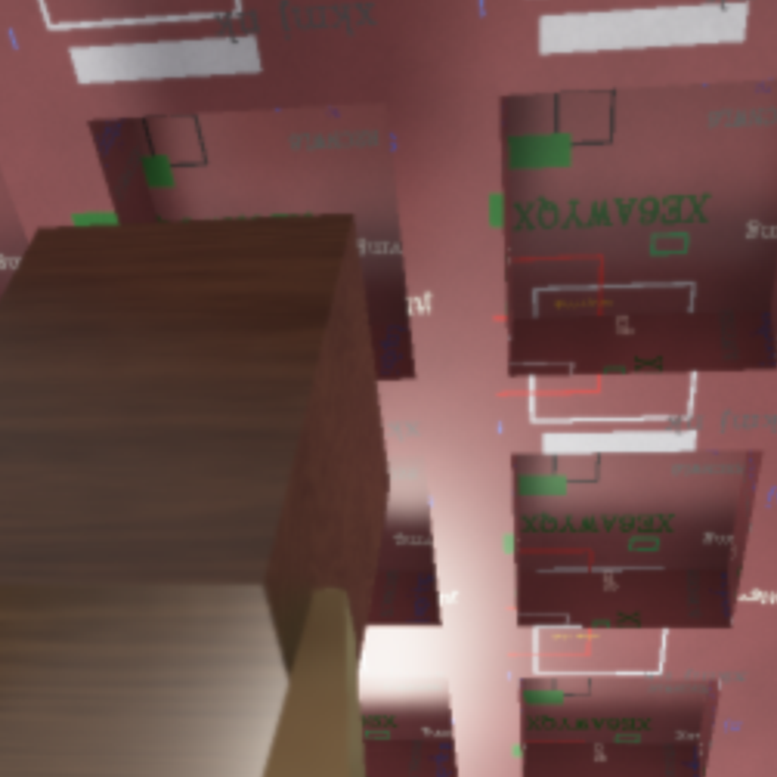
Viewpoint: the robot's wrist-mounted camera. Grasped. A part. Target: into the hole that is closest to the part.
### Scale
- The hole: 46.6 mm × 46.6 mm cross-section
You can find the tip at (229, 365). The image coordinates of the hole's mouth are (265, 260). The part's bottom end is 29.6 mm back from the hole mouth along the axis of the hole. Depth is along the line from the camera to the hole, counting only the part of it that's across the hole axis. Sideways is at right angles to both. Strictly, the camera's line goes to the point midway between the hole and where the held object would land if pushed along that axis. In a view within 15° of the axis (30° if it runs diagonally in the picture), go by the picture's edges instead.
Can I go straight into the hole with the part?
Yes. It's lined up and straight, so slide it straight in.

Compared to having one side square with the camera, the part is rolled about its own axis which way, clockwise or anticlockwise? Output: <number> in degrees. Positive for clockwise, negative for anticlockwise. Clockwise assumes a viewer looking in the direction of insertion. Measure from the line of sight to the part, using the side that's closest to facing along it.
-28

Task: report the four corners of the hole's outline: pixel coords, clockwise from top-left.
(87, 120), (386, 102), (416, 379), (168, 386)

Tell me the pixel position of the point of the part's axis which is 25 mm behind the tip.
(196, 471)

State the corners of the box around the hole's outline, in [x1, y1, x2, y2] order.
[87, 102, 416, 386]

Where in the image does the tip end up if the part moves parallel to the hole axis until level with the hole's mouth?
(262, 259)

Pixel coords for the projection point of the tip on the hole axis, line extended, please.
(232, 366)
